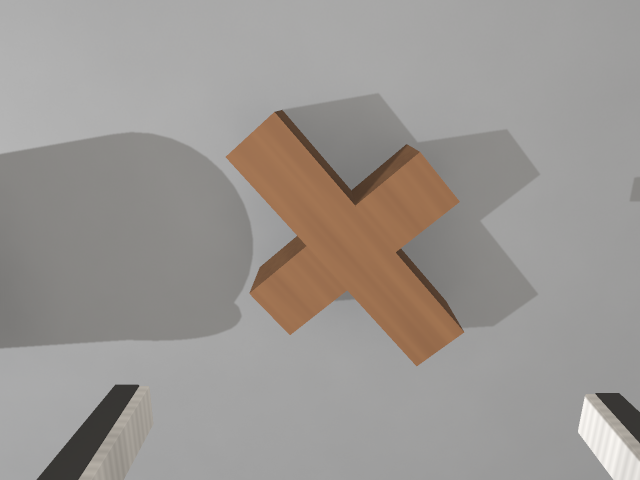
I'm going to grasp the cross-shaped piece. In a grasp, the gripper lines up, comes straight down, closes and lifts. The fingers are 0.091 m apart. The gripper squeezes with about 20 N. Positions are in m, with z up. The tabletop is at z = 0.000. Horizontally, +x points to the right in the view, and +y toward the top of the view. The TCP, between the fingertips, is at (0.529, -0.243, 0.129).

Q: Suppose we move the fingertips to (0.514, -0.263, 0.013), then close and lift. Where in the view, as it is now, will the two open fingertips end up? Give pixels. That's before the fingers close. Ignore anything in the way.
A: (213, 284) and (410, 287)

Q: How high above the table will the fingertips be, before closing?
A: 0.013 m

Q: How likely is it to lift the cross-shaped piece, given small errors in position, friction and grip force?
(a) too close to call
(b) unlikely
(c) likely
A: b
